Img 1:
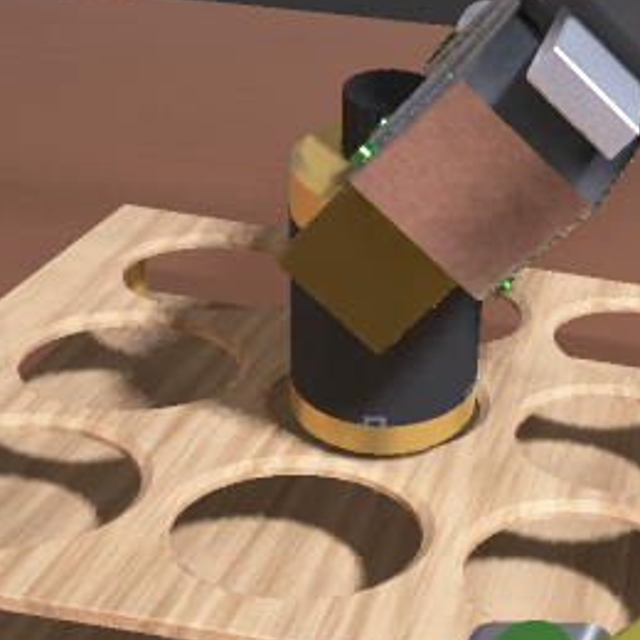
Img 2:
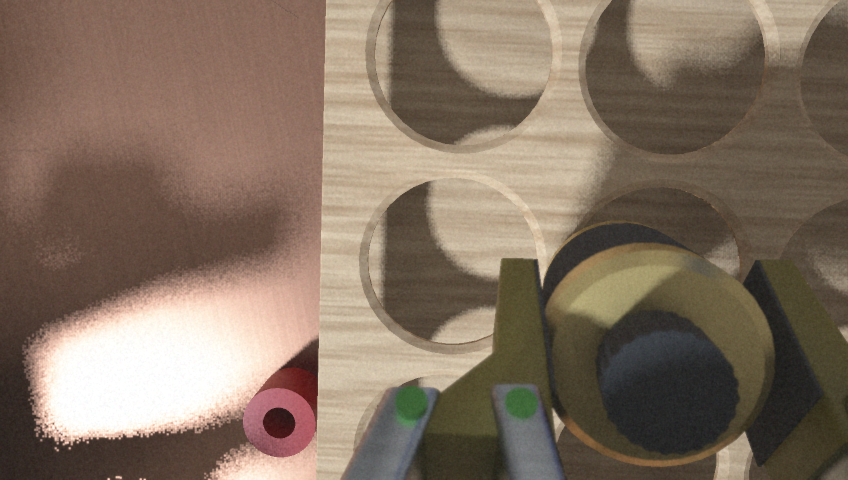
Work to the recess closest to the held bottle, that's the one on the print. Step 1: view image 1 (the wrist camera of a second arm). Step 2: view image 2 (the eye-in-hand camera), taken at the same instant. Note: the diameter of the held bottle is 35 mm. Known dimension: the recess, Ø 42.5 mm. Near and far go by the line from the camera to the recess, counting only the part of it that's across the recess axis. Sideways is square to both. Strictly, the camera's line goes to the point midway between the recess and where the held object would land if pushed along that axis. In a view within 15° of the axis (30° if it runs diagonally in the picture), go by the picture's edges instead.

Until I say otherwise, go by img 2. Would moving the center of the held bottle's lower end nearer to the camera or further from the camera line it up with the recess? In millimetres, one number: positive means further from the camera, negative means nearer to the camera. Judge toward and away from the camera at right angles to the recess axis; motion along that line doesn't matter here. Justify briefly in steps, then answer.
Img 2: leading end at (616, 292), recess at (657, 274)
Img 1: leading end at (383, 405), recess at (375, 396)
Let g be the gap along the axis, d the offset away from img 2's camera, and s the offset downward in img 2
s ≈ 8.8 mm
In img 2 it looks -6.0 mm out along the axis: 0.37 g + 0.93 d - 0.07 s = -6.0
In img 1 it looks -1.7 mm out along the axis: 0.89 g + 0.34 d - 0.3 s = -1.7
Solving: g = 3.9 mm, d = -7.3 mm
Answer: 7.3
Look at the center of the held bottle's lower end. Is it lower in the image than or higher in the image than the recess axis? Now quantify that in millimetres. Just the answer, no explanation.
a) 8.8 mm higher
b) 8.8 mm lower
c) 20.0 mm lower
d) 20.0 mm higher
b
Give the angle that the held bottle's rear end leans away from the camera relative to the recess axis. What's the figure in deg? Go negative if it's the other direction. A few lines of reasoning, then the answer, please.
Leading end at (616, 292)
50 mm back along its center line: (648, 354)
If it were straight, that would be at (703, 357)
The difference has a component of 43.9 px nearer to the camera
At about 6.1 px/mm, that's 43.9 / 6.1 = 7.2 mm
Its rear end leans asin(7.2 / 50) = 8° that way, so its leading end points further from the camera
Answer: -8
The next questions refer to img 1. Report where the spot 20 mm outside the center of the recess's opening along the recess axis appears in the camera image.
(381, 305)
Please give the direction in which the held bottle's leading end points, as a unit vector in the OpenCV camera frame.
[-0.12, 0.85, 0.52]
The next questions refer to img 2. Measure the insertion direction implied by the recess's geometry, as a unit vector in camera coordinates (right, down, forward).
[0.04, -0.14, 0.99]
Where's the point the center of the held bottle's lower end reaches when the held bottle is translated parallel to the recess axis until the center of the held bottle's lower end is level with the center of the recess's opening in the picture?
(611, 288)
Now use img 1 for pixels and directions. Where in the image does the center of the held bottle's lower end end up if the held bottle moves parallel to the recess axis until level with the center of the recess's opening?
(382, 423)
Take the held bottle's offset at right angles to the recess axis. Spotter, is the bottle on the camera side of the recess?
Yes
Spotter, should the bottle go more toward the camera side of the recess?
No
